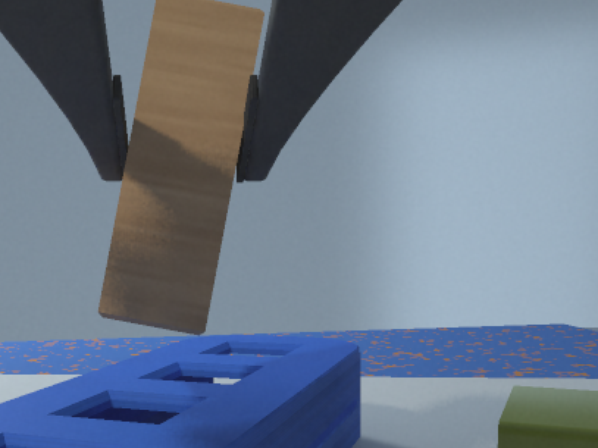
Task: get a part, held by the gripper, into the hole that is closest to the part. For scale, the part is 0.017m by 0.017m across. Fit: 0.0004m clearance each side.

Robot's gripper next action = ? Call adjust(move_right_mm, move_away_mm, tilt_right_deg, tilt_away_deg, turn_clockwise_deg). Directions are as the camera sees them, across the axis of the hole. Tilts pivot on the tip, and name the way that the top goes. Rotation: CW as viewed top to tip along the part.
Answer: adjust(-3.9, 2.5, -12, -5, 24)
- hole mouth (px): (131, 405)
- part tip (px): (151, 324)
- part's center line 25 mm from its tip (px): (179, 177)
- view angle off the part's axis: 88°
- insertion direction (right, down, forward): [0.02, 1.00, 0.10]
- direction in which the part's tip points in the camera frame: [-0.18, 0.98, 0.01]
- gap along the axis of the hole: 1.4 cm
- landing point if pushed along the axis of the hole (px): (154, 408)
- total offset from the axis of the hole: 0.5 cm
